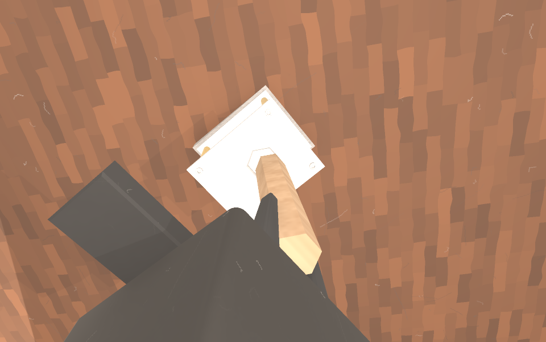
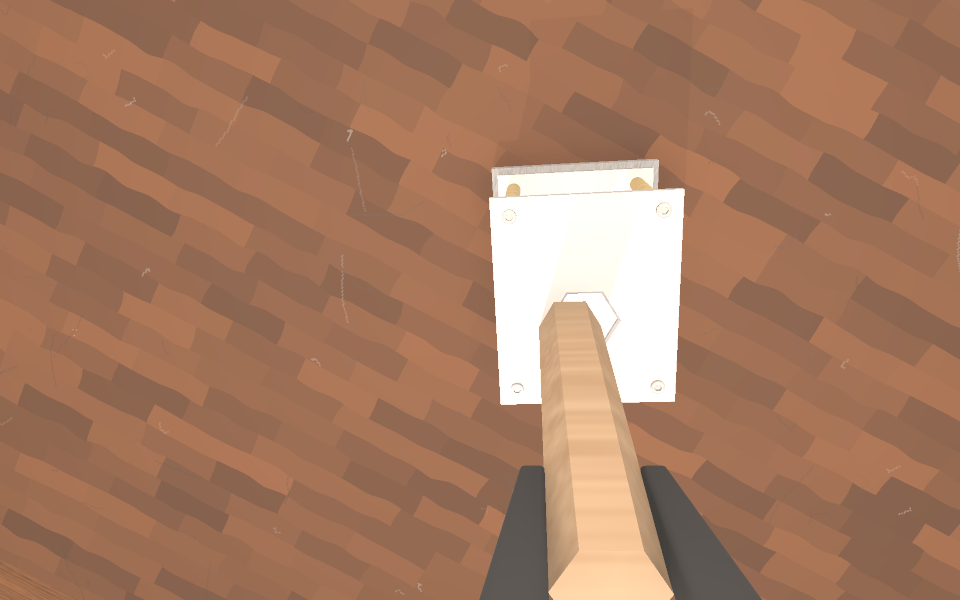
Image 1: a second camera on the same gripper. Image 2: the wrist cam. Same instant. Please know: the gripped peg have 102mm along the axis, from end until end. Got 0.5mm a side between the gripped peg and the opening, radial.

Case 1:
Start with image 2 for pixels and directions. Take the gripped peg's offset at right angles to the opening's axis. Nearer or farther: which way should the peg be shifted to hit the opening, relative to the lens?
Nearer
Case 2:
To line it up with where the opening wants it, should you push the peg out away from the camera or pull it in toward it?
Pull in
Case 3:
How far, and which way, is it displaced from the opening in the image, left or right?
4.7 mm left
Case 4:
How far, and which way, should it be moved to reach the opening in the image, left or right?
4.7 mm right
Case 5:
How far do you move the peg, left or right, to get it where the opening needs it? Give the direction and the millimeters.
4.7 mm right
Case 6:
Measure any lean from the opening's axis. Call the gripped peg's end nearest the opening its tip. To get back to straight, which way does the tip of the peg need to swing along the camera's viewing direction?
Away from the camera
